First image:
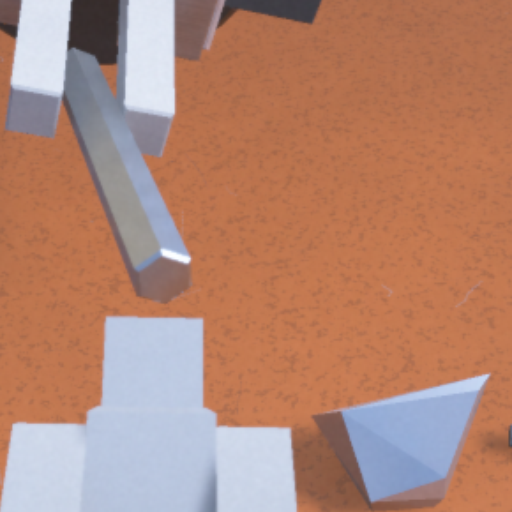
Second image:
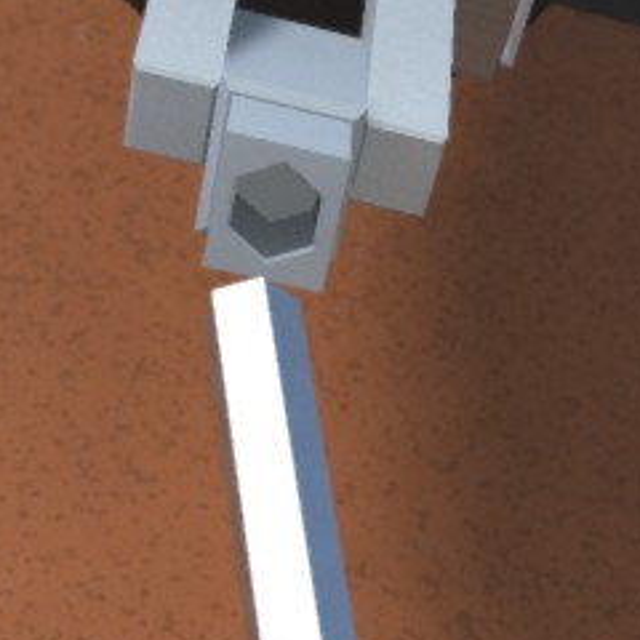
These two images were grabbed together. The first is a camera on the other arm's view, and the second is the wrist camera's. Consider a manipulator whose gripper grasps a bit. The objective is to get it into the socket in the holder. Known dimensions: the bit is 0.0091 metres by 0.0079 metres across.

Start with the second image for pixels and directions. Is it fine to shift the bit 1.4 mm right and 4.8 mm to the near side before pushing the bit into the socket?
Not yet. Tilt the bit's back end 12° left and 29° to the near side, pivoting on its leading end. Then make that move, and push it straight in.
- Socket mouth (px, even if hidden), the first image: [154, 341]
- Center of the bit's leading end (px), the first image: [164, 279]
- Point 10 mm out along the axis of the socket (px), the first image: [156, 272]
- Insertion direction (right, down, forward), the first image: [-0.01, 0.91, -0.41]
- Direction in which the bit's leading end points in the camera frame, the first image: [0.24, 0.61, -0.76]
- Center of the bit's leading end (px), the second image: [250, 306]
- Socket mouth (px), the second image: [275, 214]
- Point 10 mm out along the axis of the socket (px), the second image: [271, 250]
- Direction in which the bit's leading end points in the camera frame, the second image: [-0.16, -0.90, 0.40]
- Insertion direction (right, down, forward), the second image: [-0.04, -0.59, 0.81]
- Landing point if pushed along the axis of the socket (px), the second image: [255, 260]
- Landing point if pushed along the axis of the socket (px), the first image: [162, 357]
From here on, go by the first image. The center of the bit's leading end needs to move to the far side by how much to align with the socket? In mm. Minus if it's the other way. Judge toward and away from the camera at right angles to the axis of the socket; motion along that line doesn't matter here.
-4.9
